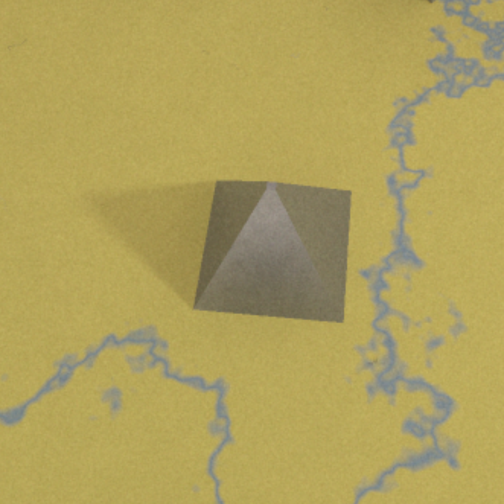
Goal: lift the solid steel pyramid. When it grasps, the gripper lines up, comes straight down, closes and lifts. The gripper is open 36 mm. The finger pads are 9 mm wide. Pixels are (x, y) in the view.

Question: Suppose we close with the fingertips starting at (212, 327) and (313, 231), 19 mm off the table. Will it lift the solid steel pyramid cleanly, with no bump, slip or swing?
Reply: No
